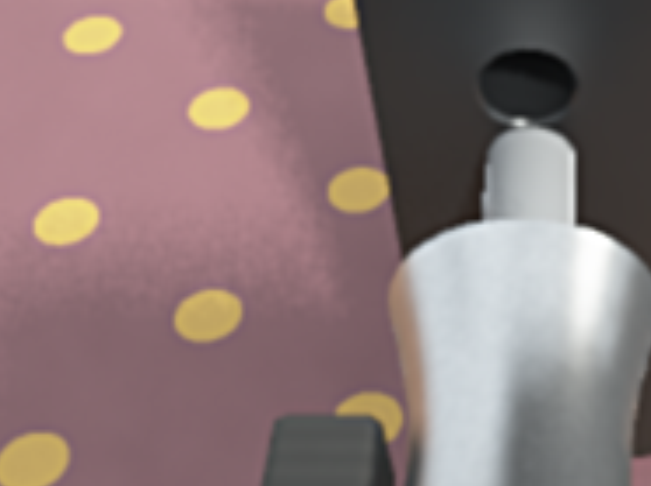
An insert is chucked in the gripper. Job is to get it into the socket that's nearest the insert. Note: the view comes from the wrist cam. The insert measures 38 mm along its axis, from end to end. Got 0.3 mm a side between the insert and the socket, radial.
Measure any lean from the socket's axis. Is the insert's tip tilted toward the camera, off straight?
Yes.
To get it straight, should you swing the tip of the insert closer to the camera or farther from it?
farther
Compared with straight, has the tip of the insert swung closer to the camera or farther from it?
closer
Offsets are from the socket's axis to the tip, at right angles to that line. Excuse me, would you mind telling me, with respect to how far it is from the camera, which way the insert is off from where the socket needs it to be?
Too far from the camera
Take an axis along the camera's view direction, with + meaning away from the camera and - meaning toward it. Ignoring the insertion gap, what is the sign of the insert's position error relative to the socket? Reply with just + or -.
+
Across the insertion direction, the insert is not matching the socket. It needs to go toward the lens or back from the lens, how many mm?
Toward the lens, 4.6 mm.
